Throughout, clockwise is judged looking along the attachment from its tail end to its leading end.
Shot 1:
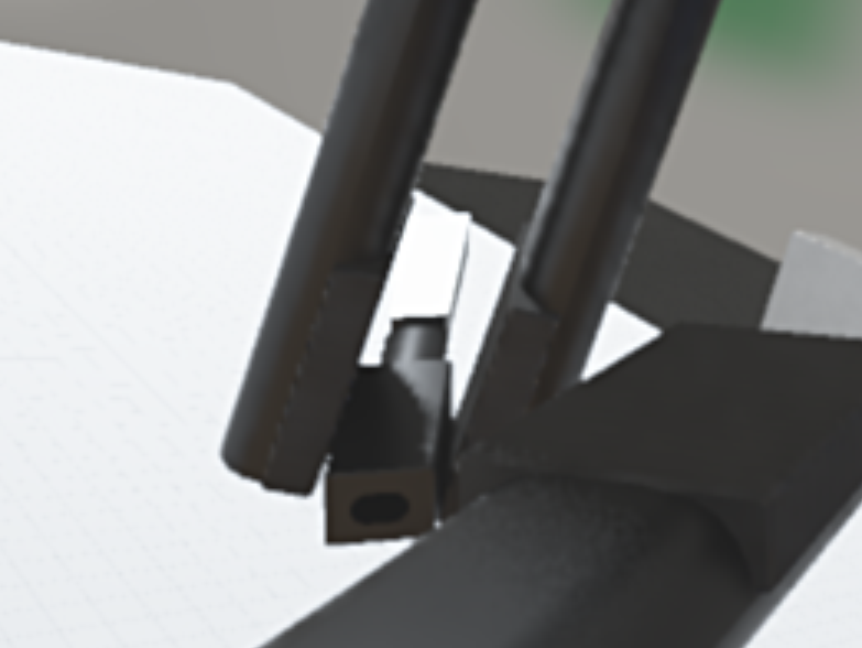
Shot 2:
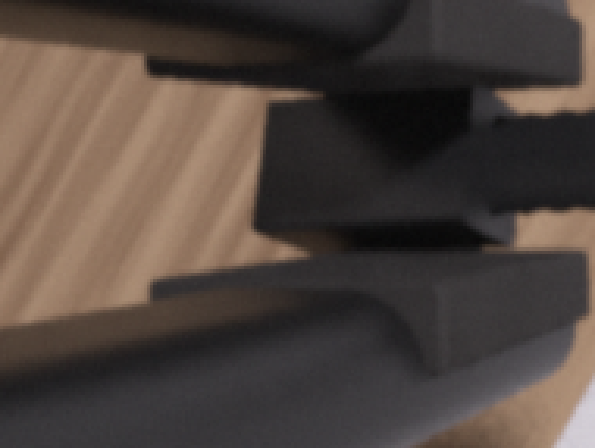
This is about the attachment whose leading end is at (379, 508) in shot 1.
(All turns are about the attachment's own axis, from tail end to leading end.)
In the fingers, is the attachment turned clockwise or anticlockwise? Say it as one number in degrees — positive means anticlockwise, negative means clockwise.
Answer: -17
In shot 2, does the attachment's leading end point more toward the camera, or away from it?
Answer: Away
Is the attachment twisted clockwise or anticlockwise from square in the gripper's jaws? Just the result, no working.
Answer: Clockwise
